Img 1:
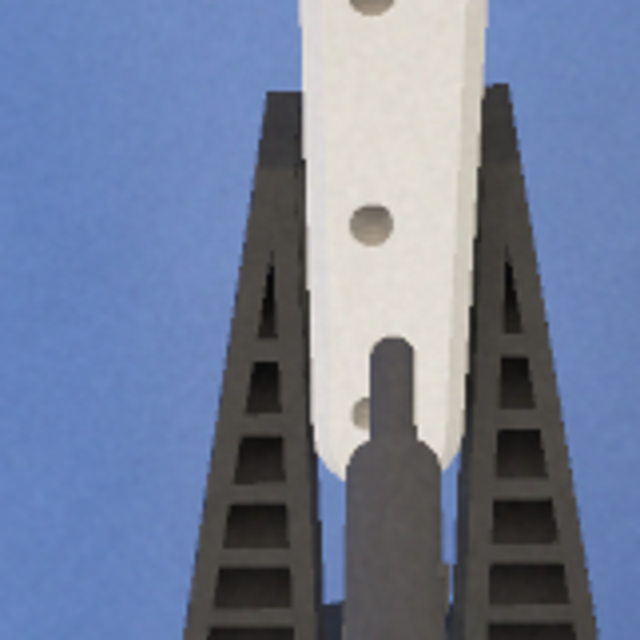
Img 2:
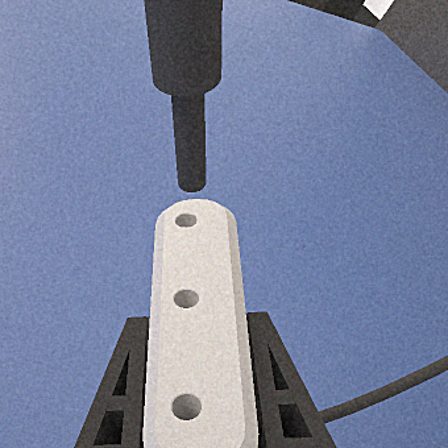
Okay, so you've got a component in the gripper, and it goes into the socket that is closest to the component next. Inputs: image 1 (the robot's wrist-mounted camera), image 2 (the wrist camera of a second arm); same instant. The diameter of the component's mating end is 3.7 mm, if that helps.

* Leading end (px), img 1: (392, 353)
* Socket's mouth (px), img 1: (371, 226)
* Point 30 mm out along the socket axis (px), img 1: (372, 411)
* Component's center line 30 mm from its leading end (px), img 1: (394, 621)
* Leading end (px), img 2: (192, 183)
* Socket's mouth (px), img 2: (186, 298)
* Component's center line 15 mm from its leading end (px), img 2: (186, 70)
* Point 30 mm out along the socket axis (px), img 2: (175, 124)
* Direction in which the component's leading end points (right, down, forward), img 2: [0.04, 0.56, 0.82]
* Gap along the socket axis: 2.18 cm
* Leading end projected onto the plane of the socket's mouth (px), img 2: (196, 297)
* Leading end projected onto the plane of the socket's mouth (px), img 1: (390, 225)
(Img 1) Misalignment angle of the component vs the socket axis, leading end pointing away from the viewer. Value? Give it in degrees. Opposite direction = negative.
-6
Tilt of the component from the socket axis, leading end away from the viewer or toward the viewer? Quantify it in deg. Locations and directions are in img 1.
Toward, 6°
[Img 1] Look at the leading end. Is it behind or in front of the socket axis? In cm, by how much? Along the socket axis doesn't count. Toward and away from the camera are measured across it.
0.00 cm
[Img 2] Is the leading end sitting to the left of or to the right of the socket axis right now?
Right
